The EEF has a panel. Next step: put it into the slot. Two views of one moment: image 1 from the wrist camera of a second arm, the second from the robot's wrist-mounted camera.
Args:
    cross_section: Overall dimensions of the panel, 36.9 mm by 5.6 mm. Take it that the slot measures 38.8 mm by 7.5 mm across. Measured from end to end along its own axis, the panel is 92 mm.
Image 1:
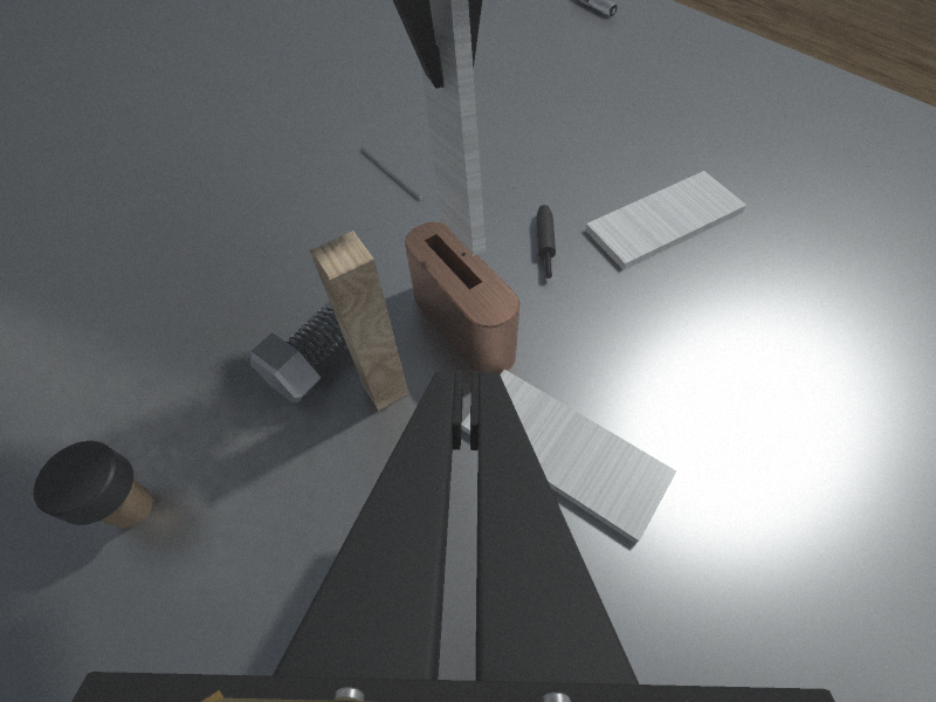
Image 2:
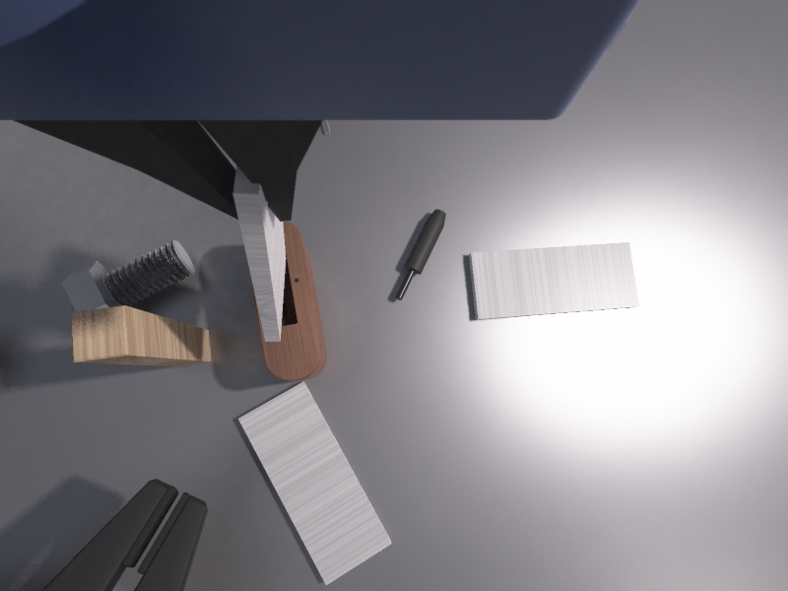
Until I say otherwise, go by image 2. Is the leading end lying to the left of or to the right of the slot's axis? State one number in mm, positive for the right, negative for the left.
+1
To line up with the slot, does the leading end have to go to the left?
Yes
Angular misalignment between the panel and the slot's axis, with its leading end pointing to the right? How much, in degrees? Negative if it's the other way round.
-4
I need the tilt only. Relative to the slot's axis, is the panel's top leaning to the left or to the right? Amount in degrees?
Right, 4 degrees
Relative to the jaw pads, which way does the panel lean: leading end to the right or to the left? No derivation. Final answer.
Left
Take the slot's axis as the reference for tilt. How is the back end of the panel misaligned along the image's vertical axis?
Tilted up
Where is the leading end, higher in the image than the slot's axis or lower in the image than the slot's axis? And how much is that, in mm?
Lower, 11 mm
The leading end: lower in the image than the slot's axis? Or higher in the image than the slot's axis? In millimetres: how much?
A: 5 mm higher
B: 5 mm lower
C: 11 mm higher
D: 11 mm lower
D
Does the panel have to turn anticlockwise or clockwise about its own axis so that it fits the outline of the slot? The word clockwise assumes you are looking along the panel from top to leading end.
Anticlockwise
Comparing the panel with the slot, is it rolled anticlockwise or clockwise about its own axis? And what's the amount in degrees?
Clockwise, 11 degrees
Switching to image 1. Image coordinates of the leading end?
[462, 235]
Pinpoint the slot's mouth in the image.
[452, 260]
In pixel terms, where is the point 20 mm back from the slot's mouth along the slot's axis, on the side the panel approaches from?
[449, 230]
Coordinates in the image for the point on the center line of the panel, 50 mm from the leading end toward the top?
[449, 113]
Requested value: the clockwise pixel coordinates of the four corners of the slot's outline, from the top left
[423, 240], [436, 233], [482, 281], [469, 289]
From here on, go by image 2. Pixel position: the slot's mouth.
[282, 282]
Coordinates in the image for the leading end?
[276, 298]
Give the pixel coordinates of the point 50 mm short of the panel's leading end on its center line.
[266, 228]
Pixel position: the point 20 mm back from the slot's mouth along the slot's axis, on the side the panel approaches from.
[275, 274]
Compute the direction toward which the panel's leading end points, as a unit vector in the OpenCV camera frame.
[-0.15, 0.44, 0.89]
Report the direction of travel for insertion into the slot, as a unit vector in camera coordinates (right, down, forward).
[-0.08, 0.15, 0.99]
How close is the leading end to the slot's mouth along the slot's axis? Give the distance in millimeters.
26 mm
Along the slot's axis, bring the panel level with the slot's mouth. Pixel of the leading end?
[284, 306]
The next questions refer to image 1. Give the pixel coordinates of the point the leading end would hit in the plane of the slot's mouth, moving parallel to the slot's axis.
[464, 275]
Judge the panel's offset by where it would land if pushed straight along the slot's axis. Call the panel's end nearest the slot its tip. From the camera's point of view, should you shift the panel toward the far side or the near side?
The far side
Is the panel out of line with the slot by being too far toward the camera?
Yes
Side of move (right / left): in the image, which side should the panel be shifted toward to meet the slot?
Left
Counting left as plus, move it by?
5 mm
